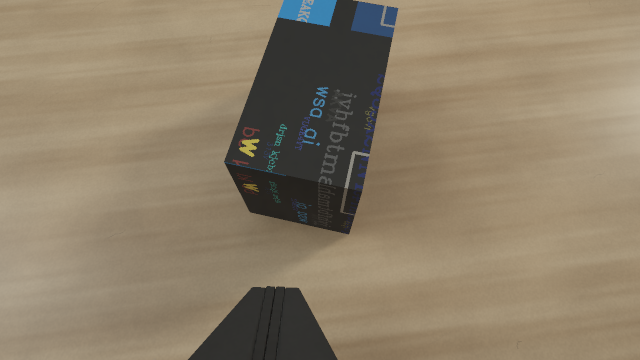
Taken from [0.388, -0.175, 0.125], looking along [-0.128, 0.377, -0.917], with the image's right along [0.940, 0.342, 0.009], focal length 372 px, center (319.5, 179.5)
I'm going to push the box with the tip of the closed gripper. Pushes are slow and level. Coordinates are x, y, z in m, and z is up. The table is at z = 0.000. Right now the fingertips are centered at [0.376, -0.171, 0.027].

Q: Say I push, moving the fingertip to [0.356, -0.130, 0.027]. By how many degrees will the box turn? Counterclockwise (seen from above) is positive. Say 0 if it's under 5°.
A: -11

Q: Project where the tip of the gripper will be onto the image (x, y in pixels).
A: [269, 144]

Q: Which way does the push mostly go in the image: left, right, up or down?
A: up

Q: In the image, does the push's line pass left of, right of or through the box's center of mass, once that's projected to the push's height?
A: Left of it

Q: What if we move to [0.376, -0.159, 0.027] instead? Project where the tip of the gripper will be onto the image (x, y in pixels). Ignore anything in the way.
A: [294, 262]

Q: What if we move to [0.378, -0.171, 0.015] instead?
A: [287, 310]

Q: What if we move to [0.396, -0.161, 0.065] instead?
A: [390, 269]
